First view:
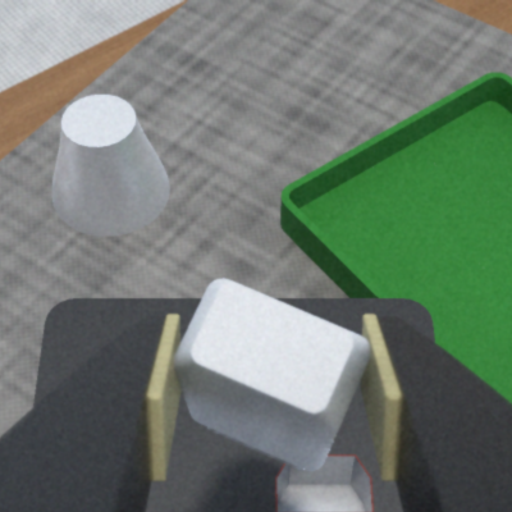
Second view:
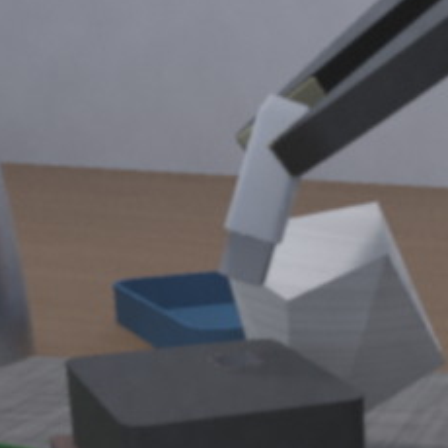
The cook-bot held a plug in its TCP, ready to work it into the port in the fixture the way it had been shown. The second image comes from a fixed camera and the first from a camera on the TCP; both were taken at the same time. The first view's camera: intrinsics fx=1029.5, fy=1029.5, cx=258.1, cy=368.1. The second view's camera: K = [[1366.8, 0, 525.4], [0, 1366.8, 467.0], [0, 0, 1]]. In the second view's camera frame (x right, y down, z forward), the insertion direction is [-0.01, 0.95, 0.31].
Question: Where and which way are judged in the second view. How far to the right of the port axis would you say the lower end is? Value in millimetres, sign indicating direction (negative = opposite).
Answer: 3.6
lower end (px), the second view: (241, 279)
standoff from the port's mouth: 27.6 mm
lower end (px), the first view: (269, 419)
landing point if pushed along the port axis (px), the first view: (268, 485)
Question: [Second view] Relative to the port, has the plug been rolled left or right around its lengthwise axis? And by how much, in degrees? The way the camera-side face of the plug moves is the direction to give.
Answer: 24 degrees left
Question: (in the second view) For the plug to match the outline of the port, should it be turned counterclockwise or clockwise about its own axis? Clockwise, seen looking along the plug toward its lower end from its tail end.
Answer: counterclockwise
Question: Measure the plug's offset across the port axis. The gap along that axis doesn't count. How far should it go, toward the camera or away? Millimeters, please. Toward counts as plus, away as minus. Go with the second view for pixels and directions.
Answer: -11.0 mm
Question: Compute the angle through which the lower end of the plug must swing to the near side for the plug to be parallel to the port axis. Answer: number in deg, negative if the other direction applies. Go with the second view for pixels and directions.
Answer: -6
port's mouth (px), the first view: (323, 483)
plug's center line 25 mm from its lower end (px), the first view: (270, 391)
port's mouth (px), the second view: (233, 359)
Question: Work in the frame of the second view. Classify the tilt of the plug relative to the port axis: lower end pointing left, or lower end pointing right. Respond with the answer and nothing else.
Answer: left
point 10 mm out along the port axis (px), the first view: (326, 461)
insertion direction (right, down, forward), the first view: [0.00, 0.54, 0.84]
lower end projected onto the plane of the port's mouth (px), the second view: (246, 367)
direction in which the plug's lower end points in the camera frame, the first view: [0.00, 0.22, 0.97]
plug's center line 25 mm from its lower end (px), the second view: (264, 199)
